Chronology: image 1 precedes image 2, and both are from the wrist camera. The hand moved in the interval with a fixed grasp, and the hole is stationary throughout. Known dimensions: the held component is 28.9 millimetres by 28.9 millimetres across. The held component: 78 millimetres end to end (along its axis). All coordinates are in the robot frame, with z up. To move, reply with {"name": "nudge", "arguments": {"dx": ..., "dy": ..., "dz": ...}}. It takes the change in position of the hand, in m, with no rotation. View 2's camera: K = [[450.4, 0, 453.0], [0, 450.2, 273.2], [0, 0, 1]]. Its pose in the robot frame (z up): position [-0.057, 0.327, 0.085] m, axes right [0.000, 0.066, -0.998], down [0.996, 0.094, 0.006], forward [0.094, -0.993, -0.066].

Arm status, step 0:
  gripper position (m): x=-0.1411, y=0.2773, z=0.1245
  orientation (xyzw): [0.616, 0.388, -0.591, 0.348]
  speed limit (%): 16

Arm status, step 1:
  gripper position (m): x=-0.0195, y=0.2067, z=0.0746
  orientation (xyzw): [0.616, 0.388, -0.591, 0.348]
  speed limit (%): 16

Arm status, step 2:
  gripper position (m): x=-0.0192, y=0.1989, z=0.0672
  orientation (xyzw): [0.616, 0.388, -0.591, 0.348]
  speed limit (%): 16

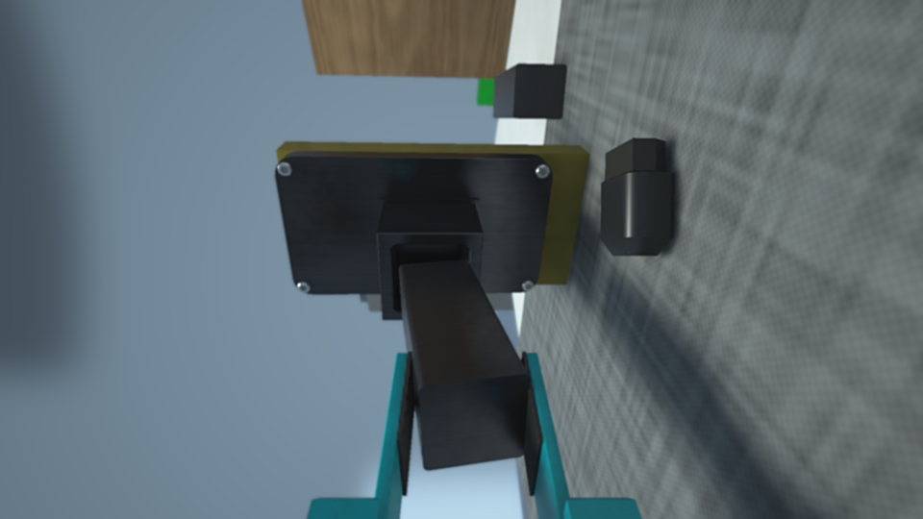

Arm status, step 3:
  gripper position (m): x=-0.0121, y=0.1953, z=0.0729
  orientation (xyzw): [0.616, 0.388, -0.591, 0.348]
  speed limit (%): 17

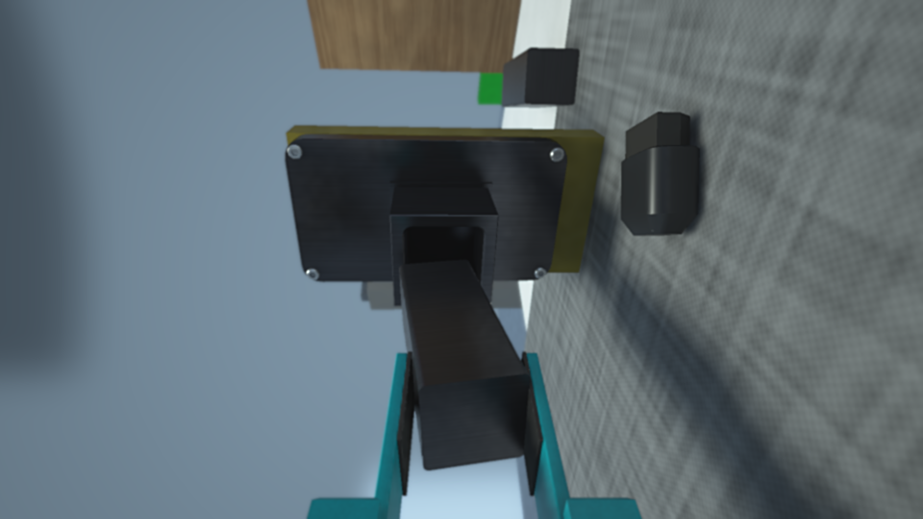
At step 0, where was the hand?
x=-0.1411, y=0.2773, z=0.1245

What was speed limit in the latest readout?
17%
